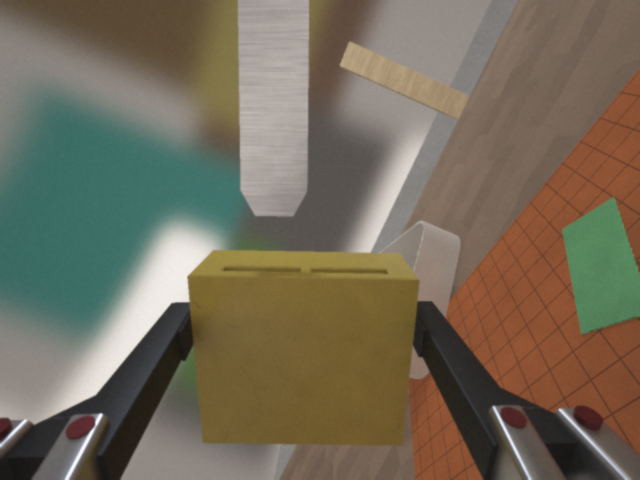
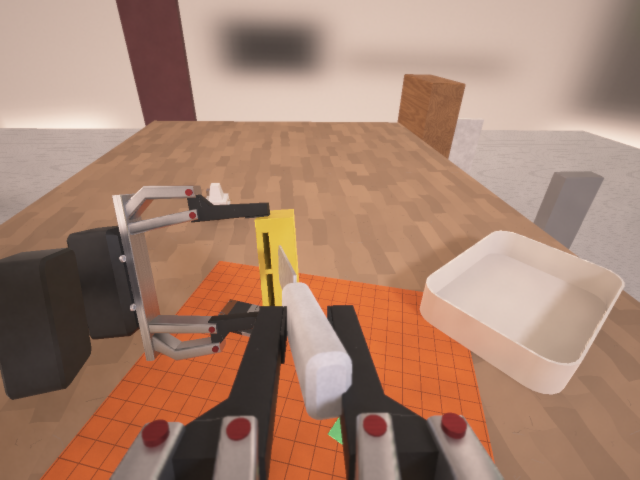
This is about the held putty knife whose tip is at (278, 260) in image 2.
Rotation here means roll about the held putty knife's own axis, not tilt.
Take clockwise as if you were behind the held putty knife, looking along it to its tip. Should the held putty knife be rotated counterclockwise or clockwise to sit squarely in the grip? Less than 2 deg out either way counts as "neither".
neither
